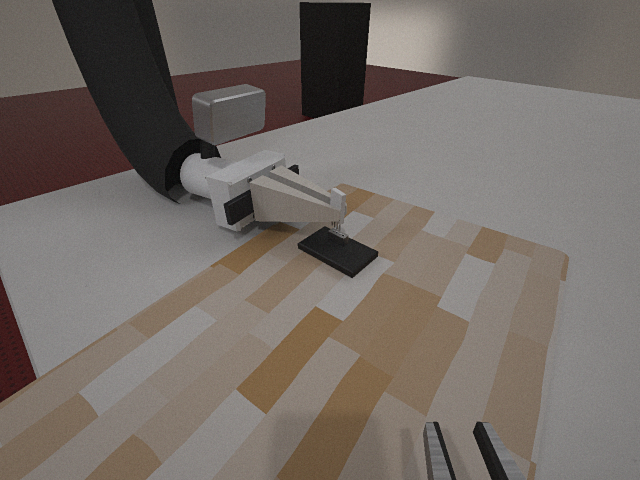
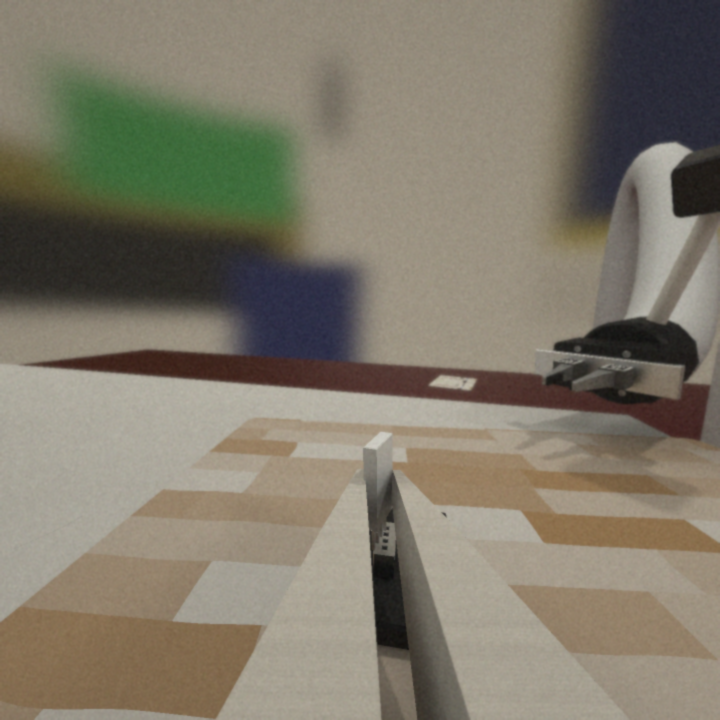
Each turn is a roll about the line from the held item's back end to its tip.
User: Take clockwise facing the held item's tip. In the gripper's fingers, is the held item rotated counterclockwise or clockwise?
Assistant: Counterclockwise
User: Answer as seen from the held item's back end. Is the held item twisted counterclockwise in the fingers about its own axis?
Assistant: No
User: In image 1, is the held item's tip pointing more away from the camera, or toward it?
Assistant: Away
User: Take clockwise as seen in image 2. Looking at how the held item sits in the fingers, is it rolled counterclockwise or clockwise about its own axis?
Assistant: Clockwise
